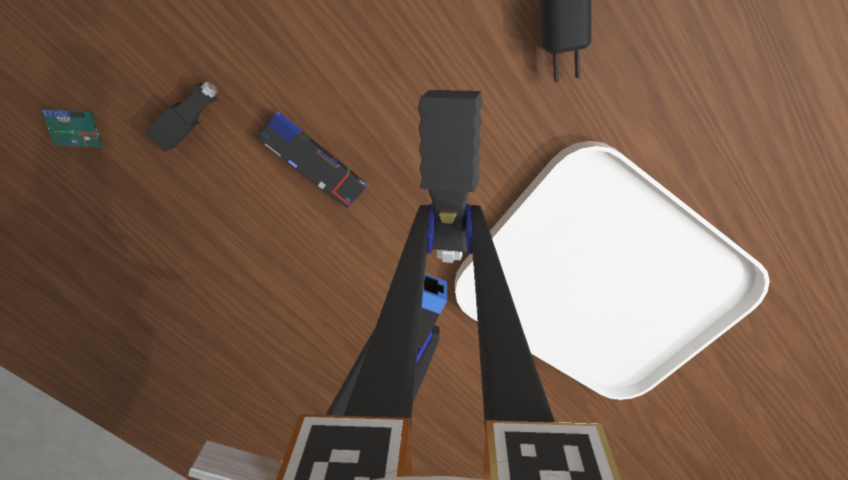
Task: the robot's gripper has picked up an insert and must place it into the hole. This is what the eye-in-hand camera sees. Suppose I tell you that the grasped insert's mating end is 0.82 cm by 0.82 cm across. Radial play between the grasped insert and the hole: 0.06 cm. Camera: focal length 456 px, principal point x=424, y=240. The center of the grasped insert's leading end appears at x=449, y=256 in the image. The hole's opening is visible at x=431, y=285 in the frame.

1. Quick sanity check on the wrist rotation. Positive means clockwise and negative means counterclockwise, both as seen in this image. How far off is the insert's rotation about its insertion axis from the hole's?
10°
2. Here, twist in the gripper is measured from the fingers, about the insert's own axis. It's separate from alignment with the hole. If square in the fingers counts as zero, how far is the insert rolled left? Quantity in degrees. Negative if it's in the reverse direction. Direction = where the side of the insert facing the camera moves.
10
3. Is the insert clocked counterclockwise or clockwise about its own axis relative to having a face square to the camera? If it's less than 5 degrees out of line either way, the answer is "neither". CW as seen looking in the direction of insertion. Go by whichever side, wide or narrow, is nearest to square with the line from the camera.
clockwise
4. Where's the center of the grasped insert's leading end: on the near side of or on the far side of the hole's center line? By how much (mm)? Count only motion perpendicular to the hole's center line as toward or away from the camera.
1.0 mm to the far side
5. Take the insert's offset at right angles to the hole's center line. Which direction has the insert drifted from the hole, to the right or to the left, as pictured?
It has drifted to the right.
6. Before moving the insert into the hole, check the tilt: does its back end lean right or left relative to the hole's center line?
left
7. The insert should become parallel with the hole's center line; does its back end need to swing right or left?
right
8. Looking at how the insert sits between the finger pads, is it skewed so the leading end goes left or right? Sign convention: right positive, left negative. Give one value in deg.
0
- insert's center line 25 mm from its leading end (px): x=450, y=189
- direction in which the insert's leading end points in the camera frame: [0.02, 0.88, 0.47]
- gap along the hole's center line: 13.0 mm
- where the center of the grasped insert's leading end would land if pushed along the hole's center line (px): x=435, y=285
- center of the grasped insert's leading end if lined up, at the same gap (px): x=445, y=256
